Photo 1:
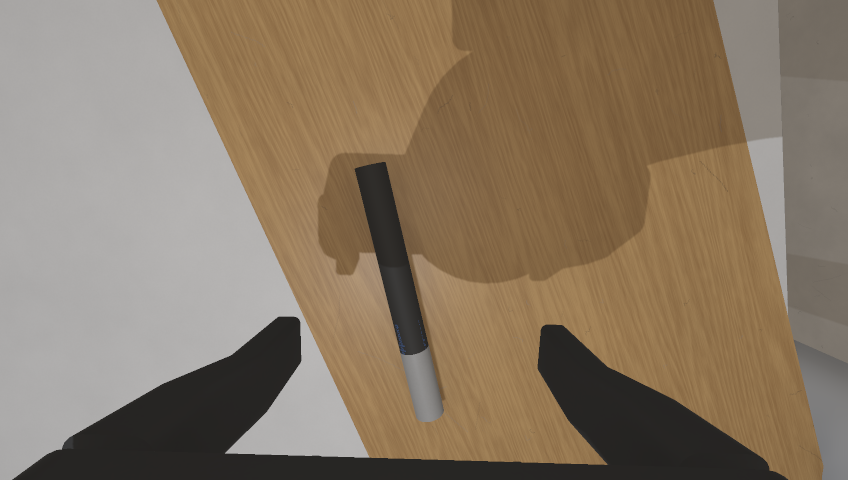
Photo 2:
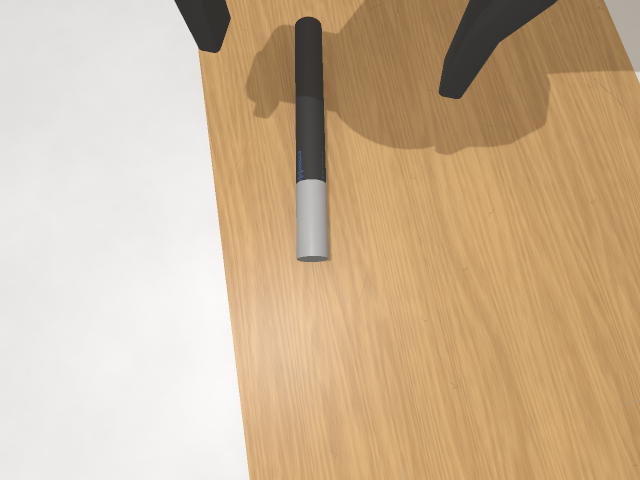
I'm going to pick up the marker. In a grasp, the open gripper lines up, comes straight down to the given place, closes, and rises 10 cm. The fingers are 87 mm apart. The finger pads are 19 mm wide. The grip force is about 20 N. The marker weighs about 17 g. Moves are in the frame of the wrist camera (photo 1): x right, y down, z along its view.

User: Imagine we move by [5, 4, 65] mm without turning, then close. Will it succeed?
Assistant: Yes

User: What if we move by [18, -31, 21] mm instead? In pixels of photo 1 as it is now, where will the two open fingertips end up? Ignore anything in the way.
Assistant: [359, 255] and [565, 261]

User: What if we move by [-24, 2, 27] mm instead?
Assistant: [265, 329] and [464, 335]

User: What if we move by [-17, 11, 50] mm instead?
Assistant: [299, 335] and [473, 341]

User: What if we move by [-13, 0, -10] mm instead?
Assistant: [253, 349] and [510, 357]
